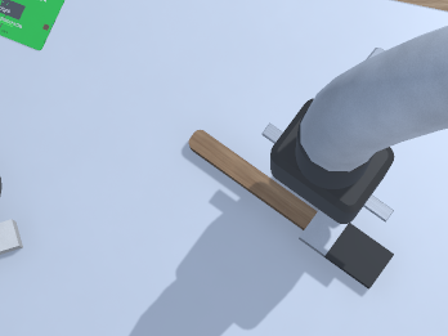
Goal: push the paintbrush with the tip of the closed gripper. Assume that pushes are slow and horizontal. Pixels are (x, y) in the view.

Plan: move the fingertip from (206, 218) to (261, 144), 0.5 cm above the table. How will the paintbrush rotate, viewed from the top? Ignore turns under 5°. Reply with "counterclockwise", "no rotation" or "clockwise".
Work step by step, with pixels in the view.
In the view, it goes mostly up.
The center of mass is at (300, 213).
The push's line passes left of the center of mass.
Pushing up, left of the center of mass, turns it clockwise.
Answer: clockwise
